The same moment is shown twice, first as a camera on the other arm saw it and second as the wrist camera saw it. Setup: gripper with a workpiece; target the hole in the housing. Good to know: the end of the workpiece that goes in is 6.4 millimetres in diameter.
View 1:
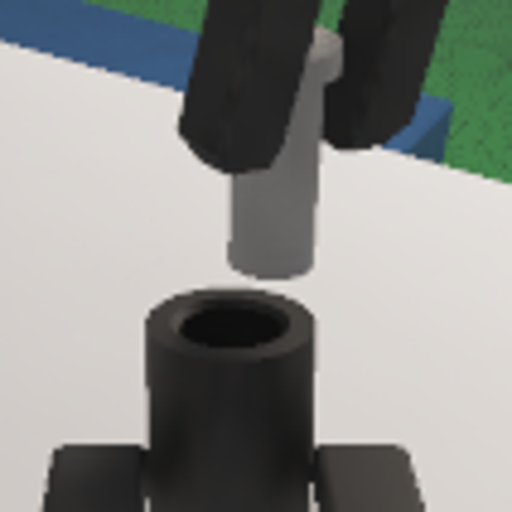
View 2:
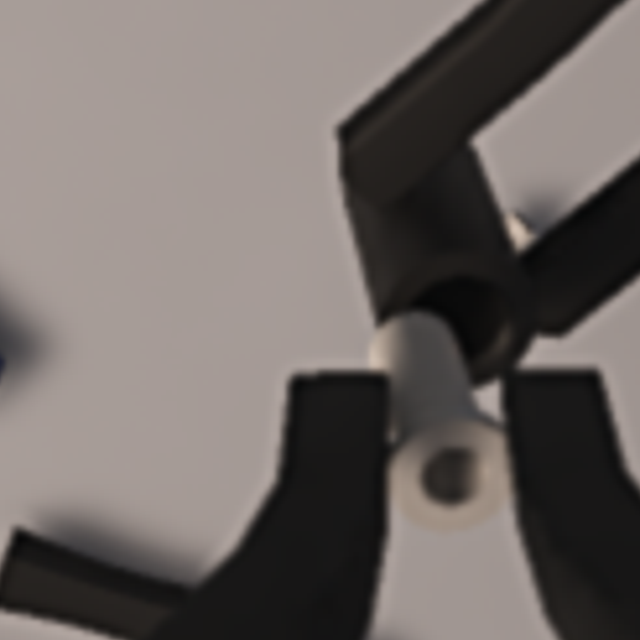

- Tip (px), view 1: (270, 261)
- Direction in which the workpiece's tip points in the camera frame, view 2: [-0.18, -0.34, 0.92]
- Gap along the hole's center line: 4 mm
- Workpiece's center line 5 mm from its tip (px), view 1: (273, 199)
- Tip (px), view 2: (412, 351)
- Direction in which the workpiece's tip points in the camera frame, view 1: [-0.03, 0.92, 0.39]
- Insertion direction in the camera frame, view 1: [0.00, 0.93, 0.36]
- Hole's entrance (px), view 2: (459, 323)
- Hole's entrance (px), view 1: (231, 322)
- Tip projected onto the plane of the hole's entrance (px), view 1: (270, 305)
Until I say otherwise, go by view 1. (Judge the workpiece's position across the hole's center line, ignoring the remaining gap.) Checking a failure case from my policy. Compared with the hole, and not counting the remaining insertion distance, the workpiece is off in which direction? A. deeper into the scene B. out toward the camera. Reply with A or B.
A
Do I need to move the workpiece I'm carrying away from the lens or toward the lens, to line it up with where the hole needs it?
I need to move it toward the lens.
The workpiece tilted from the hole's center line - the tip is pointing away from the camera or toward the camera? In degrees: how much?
Away, 2°
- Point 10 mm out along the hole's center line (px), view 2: (482, 395)
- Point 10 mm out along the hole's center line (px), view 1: (232, 194)
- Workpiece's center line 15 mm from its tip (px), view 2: (448, 458)
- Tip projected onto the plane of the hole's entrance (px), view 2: (405, 327)
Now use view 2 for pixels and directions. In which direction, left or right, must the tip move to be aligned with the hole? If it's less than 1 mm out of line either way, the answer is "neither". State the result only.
Right
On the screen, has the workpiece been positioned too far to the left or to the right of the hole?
It has been positioned too far to the left.
